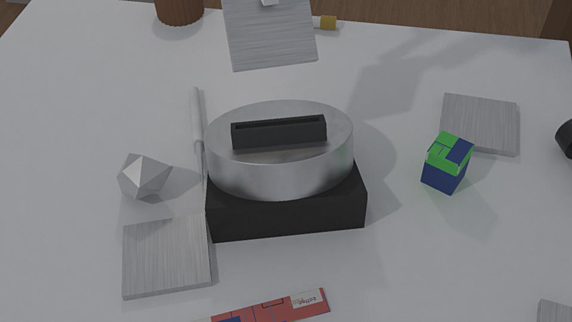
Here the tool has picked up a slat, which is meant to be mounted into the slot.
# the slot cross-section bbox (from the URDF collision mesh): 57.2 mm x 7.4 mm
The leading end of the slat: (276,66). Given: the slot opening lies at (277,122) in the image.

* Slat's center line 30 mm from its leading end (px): (268,20)
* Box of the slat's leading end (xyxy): [232, 60, 318, 72]
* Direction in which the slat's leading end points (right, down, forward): [0.16, 0.99, 0.03]
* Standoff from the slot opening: 39.8 mm
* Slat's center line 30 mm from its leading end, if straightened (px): (272,20)
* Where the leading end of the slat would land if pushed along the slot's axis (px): (280,122)
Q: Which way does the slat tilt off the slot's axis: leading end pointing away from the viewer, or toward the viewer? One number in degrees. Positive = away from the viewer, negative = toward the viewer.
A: -27
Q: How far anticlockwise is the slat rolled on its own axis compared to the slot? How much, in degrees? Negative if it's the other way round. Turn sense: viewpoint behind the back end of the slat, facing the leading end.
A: 12
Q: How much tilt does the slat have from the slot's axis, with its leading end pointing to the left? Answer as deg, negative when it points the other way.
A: -5
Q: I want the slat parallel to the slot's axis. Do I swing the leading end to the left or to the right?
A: Left
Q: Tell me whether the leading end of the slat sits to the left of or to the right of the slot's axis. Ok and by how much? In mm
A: Right, 1.9 mm
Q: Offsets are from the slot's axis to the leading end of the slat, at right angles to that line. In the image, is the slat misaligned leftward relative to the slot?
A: No
